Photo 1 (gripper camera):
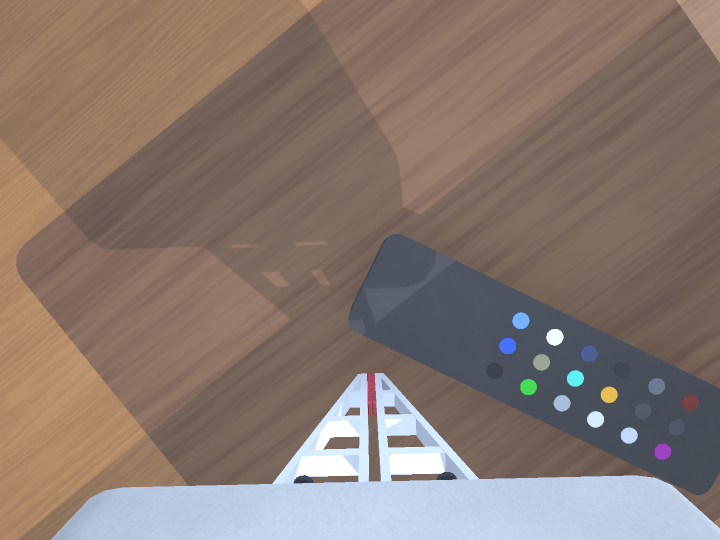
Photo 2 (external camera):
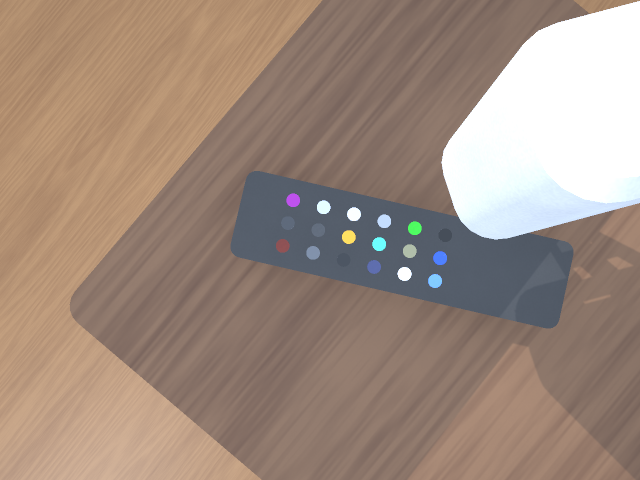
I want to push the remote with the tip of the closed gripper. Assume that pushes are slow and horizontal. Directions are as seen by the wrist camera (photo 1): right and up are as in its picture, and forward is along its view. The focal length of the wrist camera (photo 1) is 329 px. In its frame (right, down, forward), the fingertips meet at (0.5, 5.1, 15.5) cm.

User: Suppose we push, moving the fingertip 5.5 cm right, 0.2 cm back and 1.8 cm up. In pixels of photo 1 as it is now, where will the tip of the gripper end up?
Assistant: (489, 341)

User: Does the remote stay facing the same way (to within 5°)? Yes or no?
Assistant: No
